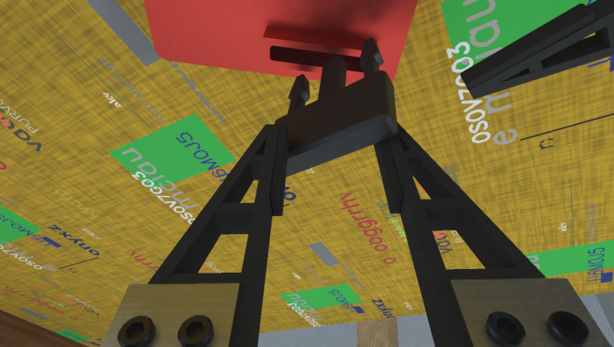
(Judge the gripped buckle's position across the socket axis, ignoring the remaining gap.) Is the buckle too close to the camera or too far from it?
Too close

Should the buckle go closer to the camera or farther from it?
Farther

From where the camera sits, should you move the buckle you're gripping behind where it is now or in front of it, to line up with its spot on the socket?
Behind

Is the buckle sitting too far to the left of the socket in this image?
No

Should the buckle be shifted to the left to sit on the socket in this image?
Yes

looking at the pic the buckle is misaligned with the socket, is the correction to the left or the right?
to the left

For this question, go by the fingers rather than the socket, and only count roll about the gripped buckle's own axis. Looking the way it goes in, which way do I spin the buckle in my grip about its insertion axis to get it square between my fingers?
Clockwise

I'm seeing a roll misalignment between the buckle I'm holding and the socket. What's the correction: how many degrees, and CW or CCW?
38.4° CW
